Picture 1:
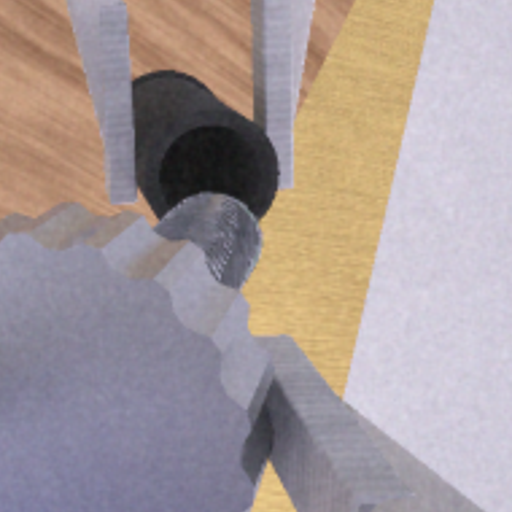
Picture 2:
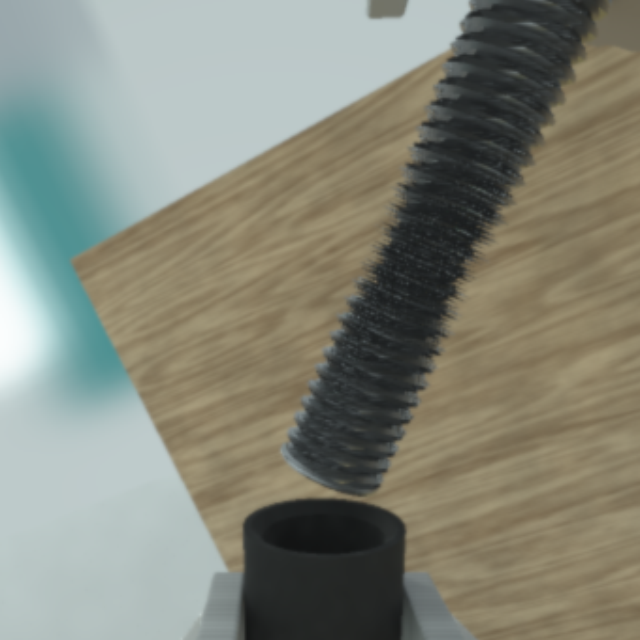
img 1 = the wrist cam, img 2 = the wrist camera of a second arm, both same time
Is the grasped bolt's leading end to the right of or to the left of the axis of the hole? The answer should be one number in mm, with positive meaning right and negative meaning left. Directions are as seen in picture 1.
-0.4

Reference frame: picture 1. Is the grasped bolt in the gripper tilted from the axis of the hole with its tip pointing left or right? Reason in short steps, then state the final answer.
Tip at [213, 239]
50 mm back along its center line: [151, 311]
If it were straight, that would be at [278, 323]
The difference has a component of 122.1 px left
At about 6.45 px/mm, that's 122.1 / 6.45 = 18.9 mm
Its tail end leans asin(18.9 / 50) = 22° that way, so its tip points right
Answer: right

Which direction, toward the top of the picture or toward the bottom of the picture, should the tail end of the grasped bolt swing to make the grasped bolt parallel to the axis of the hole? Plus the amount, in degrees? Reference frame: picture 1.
1 degree down

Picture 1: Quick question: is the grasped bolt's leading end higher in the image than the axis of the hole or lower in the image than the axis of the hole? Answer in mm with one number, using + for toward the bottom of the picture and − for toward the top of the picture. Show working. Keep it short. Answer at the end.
Tip at [213, 239], hole at [211, 177]
Gap along the axis ≈ 6.0 mm
Pushed straight in, it lands at [207, 232]
Its miss has a component of 54.9 px toward the bottom of the picture
Scale that way ≈ 4.8 px/mm
Offset = 54.9 / 4.8 = 11.4 mm
Answer: 11.4
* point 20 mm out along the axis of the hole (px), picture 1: [233, 199]
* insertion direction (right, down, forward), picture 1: [-0.03, -0.21, 0.98]
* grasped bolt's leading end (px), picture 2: [328, 471]
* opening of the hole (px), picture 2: [323, 524]
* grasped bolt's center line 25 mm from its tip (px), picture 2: [385, 344]
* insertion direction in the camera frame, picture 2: [0.00, 0.96, 0.27]
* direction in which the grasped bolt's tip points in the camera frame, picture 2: [-0.37, 0.88, 0.30]
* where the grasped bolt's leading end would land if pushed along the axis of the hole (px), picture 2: [328, 502]
